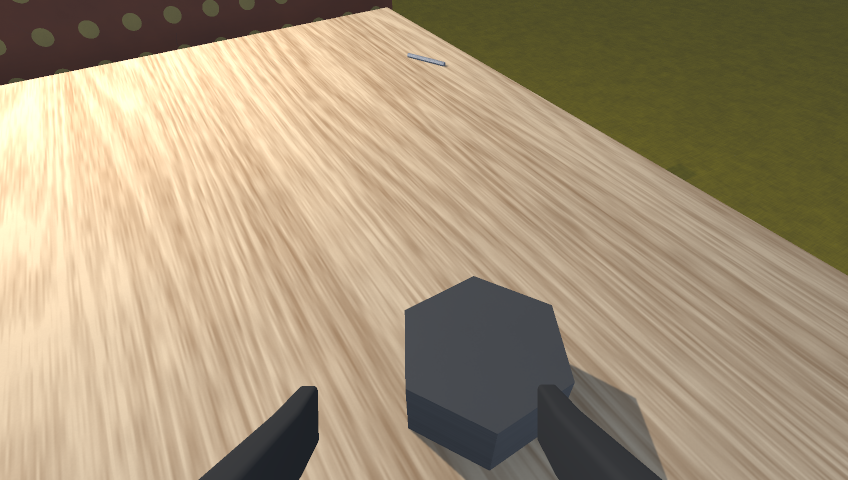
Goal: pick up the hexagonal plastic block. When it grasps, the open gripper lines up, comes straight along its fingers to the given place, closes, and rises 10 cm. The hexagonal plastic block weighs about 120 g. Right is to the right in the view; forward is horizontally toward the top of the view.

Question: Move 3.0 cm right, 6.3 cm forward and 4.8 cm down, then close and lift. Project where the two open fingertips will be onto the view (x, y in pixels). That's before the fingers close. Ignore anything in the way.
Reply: (420, 333) and (561, 332)

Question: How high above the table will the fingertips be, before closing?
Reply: 1.5 cm

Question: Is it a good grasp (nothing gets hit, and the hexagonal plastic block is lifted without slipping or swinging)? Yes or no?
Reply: No

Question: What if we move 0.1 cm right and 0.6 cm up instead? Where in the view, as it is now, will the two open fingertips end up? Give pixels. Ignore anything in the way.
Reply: (319, 405) and (544, 404)

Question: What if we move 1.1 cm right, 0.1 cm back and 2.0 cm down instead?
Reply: (359, 444) and (560, 443)

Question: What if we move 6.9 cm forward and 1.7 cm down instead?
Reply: (350, 282) and (503, 280)

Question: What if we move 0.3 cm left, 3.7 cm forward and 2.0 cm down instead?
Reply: (334, 347) and (505, 346)
